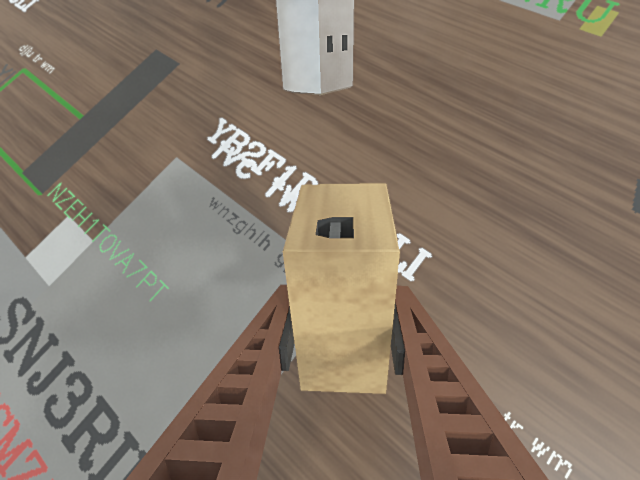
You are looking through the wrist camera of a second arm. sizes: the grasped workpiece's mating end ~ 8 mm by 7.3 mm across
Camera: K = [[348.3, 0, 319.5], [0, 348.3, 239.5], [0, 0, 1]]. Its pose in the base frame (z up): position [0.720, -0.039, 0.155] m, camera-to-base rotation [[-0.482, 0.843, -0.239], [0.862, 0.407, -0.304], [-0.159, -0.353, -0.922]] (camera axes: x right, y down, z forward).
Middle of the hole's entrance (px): (334, 227)
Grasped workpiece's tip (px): (316, 90)
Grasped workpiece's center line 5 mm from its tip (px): (314, 49)
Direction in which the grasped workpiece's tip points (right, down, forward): [0.03, 0.86, 0.51]
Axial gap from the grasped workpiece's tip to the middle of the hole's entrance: 28.4 mm
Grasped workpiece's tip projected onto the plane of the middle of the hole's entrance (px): (324, 252)
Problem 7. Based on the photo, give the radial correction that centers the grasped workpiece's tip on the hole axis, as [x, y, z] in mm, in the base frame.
[-7.0, -2.2, -5.3]
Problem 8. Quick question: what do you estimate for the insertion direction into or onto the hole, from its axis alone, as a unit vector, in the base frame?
[0.54, 0.21, -0.81]
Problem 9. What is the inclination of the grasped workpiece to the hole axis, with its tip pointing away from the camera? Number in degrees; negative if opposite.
-2.9
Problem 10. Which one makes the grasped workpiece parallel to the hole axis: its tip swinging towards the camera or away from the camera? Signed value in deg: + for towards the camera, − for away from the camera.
-2.9
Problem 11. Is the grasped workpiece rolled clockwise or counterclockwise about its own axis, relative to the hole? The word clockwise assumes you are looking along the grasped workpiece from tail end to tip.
Clockwise
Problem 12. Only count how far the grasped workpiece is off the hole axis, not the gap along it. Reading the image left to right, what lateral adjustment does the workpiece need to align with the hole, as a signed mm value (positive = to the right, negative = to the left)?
+2.3 mm
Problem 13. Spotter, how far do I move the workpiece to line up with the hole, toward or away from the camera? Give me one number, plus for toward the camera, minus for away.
-8.8 mm
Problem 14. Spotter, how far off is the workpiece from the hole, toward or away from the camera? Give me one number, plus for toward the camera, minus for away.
+8.8 mm
